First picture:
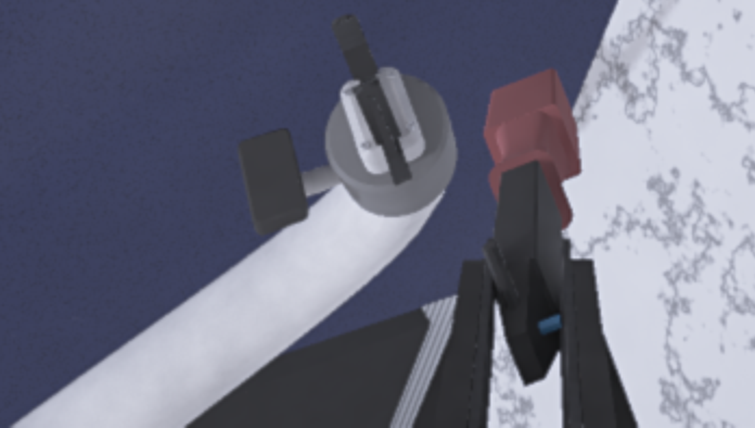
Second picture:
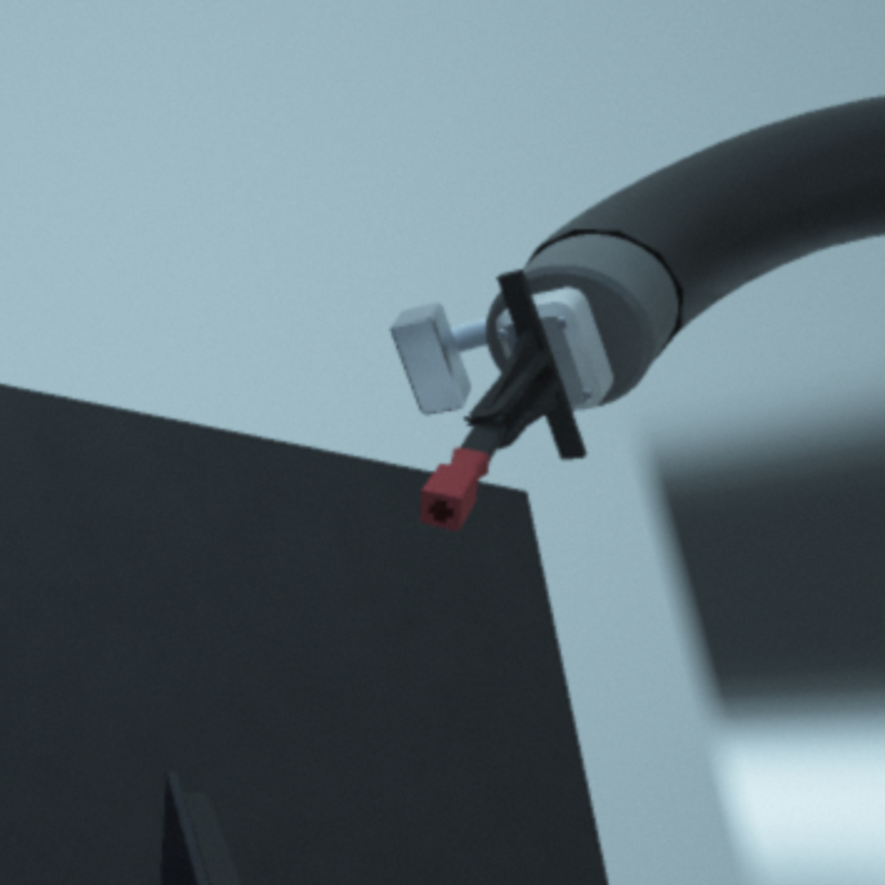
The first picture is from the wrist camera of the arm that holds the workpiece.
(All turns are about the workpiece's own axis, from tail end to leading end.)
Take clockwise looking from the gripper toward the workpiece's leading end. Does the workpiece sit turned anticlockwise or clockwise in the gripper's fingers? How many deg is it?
anticlockwise, 22°
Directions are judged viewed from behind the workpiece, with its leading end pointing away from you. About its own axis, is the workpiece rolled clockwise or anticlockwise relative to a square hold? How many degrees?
anticlockwise, 22°
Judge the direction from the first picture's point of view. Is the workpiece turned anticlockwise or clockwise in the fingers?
anticlockwise
